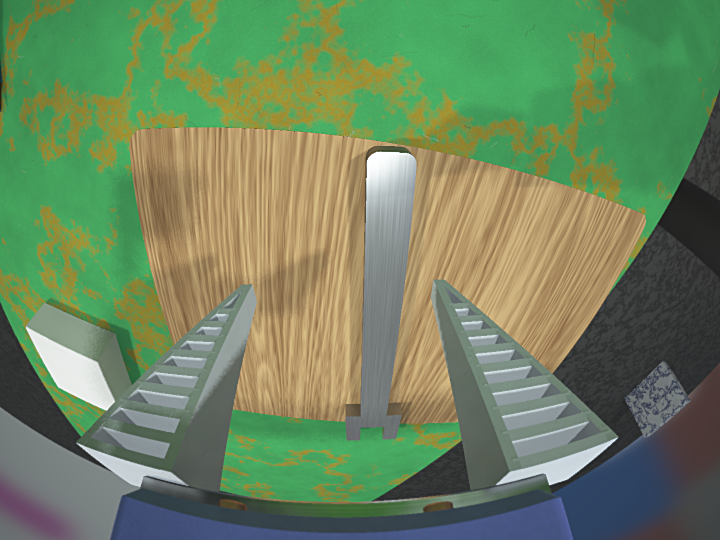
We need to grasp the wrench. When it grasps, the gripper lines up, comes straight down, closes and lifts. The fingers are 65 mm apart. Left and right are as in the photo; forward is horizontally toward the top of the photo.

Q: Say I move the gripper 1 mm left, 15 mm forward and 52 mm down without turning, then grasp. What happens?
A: The fingers miss it, and close on air.

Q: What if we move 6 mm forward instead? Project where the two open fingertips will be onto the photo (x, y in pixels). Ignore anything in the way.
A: (251, 280) and (434, 276)

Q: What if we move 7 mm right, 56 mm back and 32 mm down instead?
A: (300, 335) and (418, 332)
